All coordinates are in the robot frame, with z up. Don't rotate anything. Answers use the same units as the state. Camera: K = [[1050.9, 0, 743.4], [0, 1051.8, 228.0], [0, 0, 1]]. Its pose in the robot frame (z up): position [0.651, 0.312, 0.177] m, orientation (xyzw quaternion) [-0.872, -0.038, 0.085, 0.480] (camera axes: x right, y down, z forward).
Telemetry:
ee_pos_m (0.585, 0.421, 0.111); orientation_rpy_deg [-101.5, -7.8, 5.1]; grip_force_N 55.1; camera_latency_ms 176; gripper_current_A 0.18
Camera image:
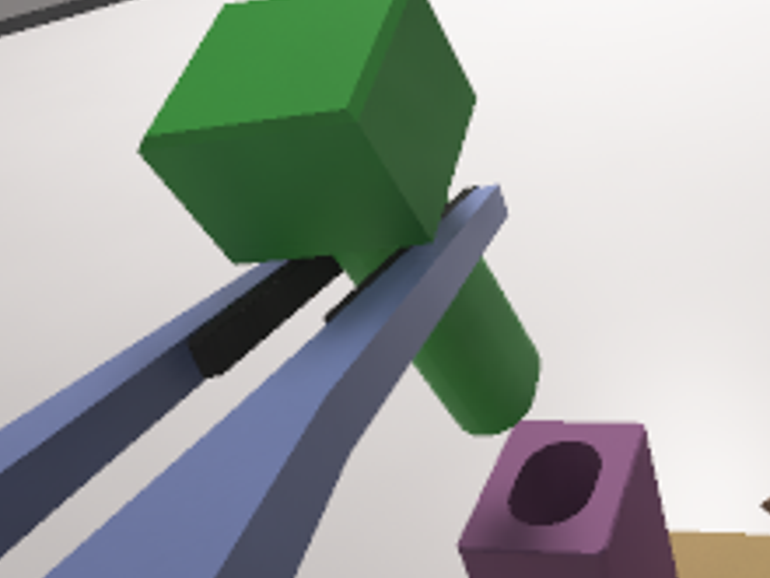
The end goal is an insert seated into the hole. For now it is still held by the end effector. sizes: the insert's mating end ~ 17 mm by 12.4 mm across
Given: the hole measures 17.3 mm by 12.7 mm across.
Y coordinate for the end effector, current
0.421 m
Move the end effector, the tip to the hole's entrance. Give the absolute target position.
(0.592, 0.416, 0.097)
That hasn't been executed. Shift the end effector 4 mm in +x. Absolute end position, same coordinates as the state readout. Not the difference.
(0.589, 0.421, 0.111)
